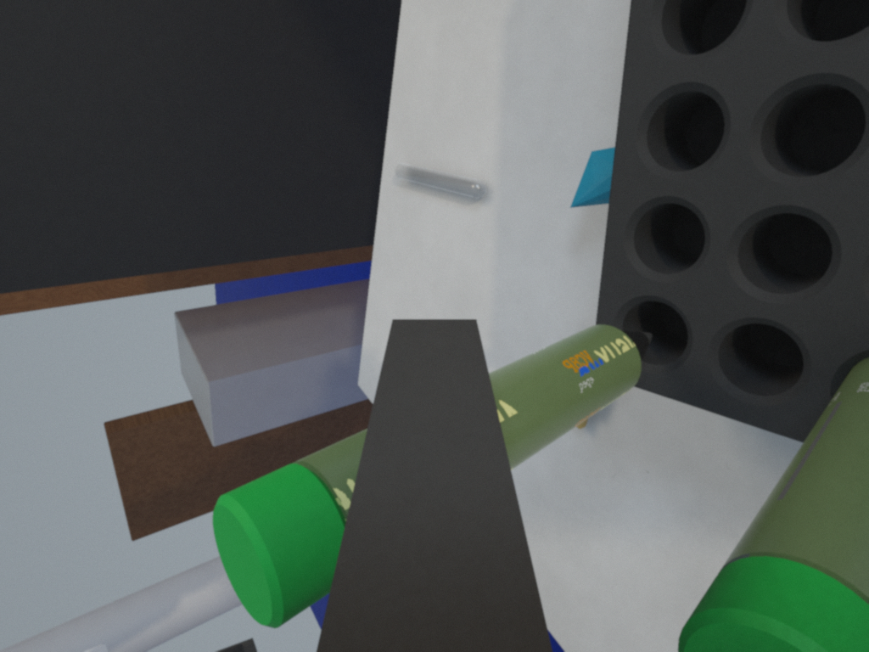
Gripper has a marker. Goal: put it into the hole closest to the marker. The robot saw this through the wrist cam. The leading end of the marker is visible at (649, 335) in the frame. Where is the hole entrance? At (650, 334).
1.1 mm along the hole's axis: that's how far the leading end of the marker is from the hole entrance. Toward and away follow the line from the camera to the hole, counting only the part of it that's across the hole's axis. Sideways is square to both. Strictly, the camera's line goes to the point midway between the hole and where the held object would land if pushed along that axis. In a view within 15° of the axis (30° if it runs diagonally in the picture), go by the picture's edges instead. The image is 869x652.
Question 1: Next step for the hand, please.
It's lined up and straight, so push it straight in.
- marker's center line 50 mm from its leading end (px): (550, 391)
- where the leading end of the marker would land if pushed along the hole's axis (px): (650, 334)
